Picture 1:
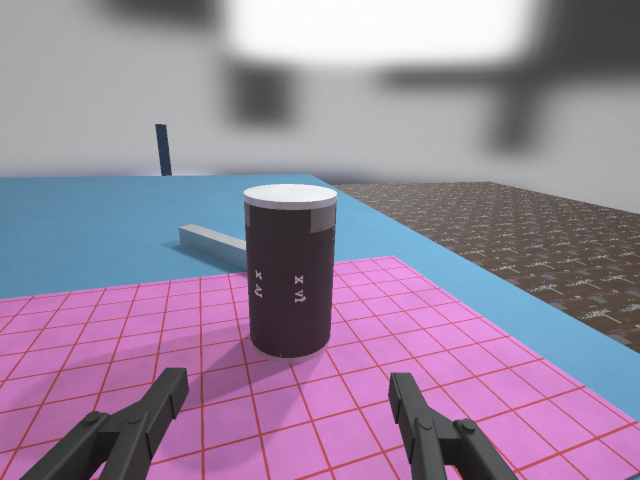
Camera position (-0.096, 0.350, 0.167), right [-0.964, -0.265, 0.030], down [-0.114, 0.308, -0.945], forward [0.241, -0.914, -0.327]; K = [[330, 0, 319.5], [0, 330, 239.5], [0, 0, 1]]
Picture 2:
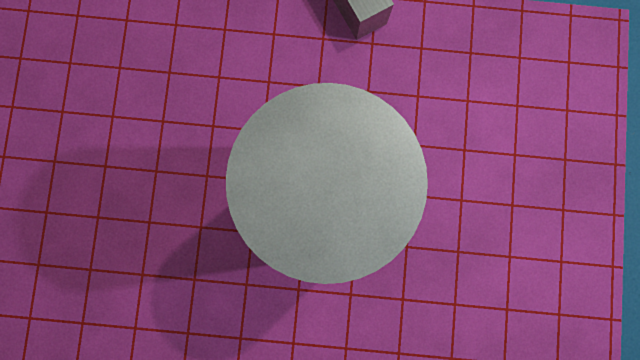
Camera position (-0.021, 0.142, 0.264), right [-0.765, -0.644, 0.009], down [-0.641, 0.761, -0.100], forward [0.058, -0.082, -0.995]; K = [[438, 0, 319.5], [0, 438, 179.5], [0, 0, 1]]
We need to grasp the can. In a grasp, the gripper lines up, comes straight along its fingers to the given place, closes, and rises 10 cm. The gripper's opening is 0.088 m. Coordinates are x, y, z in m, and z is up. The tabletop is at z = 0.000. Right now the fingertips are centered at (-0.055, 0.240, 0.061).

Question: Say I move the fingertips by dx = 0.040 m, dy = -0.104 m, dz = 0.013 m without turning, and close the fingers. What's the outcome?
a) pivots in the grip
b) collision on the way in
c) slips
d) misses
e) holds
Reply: e

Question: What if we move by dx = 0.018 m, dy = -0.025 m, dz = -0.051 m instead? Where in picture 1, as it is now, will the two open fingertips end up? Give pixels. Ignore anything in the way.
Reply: (197, 415) and (352, 418)

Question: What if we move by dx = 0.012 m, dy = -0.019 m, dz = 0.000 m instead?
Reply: (192, 347) and (368, 351)
